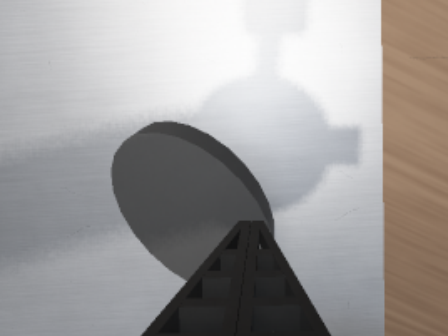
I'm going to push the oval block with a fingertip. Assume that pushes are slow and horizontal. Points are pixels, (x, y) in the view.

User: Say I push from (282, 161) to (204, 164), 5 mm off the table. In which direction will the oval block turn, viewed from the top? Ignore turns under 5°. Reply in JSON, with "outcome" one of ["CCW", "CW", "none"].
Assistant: {"outcome": "CCW"}
